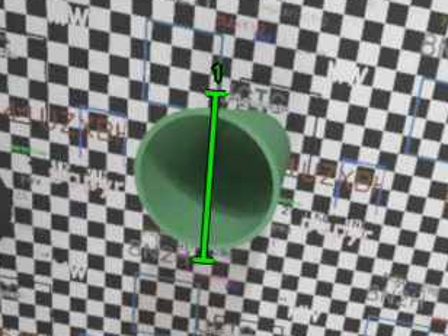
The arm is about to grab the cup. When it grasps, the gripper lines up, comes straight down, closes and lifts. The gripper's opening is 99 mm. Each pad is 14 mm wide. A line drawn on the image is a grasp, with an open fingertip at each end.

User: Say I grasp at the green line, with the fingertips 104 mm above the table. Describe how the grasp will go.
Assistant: It's held firmly, and lifts cleanly.
